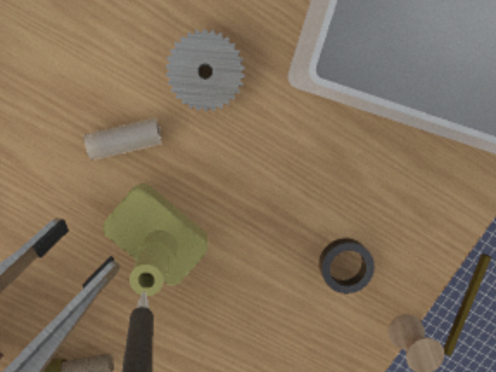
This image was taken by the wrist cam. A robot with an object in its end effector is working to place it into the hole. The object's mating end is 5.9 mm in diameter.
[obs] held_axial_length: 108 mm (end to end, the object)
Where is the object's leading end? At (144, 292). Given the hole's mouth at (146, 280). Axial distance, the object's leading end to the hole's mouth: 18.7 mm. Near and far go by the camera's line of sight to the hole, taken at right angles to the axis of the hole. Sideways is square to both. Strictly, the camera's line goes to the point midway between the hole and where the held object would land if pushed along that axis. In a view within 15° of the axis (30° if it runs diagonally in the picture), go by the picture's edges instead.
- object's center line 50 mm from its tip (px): (139, 342)
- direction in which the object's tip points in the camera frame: [-0.18, -0.21, 0.96]
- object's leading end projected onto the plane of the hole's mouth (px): (150, 276)

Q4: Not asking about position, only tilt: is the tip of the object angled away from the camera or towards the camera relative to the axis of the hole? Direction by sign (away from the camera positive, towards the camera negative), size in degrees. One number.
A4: 5

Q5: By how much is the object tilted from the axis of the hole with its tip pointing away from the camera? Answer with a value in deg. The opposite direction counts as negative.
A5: 5

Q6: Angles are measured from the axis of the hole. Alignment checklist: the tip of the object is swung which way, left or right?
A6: left

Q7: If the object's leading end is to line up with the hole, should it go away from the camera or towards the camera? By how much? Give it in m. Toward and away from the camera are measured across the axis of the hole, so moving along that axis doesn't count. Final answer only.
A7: away, 0.0021 m
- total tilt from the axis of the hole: 7°
